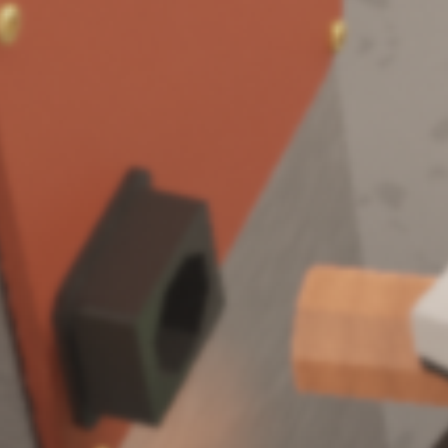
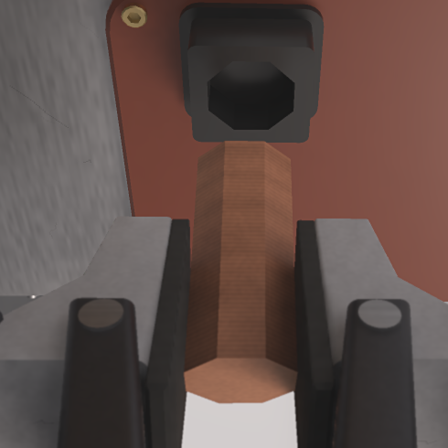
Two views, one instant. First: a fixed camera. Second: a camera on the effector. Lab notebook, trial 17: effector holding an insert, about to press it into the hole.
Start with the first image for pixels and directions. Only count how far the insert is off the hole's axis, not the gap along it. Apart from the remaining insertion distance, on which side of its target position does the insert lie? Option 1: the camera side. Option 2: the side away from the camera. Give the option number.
2

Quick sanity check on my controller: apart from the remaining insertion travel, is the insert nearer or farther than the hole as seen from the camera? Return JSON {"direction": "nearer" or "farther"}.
{"direction": "farther"}

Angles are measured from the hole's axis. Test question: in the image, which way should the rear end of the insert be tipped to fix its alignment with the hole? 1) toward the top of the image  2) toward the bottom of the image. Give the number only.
2

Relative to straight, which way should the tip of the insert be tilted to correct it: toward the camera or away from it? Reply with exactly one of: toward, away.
away

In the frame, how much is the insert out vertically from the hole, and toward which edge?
1.8 mm, toward the top edge

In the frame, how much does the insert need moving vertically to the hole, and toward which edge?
1.8 mm, toward the bottom edge
